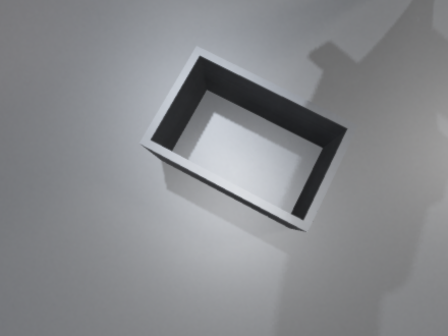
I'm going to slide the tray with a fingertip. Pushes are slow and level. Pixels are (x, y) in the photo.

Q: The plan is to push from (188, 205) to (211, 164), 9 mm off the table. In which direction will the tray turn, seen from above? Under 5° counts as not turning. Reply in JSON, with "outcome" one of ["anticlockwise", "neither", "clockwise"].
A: {"outcome": "clockwise"}
